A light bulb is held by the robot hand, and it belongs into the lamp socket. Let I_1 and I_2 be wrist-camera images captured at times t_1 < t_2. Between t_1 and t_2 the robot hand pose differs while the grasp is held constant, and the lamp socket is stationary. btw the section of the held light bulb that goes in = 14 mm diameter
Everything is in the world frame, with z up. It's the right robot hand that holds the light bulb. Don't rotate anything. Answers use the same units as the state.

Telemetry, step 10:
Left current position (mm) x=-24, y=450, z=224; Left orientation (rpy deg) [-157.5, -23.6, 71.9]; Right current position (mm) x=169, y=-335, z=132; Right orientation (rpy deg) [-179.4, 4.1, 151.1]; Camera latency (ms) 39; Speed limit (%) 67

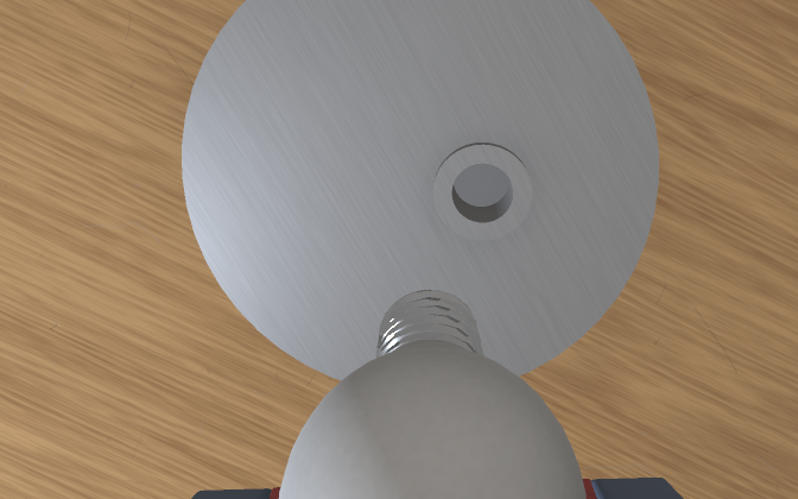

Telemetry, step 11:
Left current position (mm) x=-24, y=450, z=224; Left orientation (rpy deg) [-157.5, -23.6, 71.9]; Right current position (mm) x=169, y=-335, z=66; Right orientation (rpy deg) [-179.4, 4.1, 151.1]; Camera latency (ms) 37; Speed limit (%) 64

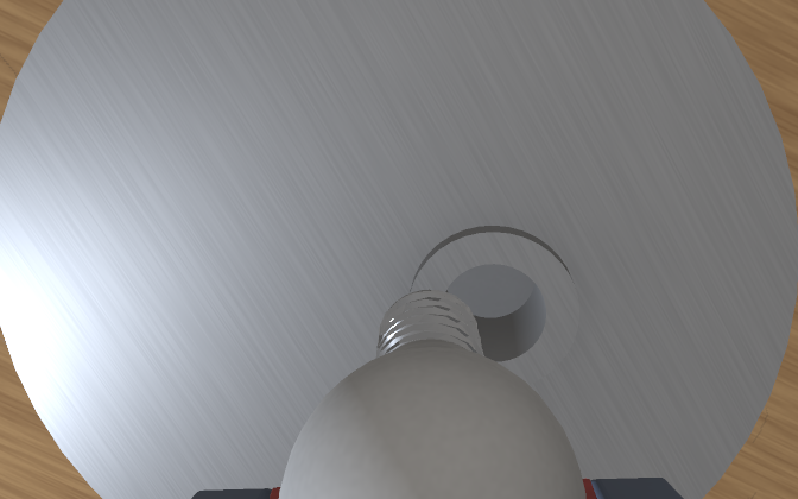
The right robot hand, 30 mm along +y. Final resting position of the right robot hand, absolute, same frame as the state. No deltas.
x=169, y=-305, z=66
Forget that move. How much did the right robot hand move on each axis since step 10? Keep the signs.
x=0, y=0, z=-66
